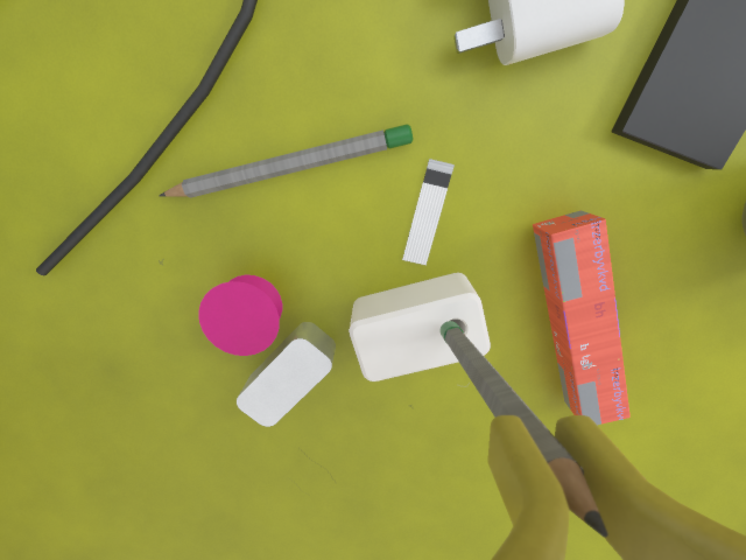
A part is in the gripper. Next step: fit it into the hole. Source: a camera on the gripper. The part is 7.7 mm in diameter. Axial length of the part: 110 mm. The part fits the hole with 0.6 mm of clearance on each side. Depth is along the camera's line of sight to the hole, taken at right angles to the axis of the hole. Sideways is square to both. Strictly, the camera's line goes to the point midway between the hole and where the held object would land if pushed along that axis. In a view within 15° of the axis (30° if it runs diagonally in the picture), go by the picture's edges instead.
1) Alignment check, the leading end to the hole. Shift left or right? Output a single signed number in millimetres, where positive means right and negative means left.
2
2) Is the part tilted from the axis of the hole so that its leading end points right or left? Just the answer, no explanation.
left
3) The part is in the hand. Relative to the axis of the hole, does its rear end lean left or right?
right
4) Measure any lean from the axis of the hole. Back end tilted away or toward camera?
toward
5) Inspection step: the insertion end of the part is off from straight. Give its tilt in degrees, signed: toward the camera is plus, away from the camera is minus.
-10.4°
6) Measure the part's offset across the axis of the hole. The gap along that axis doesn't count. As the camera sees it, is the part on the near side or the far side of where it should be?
the near side
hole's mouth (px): (455, 329)
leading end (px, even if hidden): (449, 329)
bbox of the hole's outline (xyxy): [444, 319, 466, 339]
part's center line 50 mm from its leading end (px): (482, 373)
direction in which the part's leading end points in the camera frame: [0.00, -0.12, 0.99]
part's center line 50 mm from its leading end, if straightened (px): (477, 407)
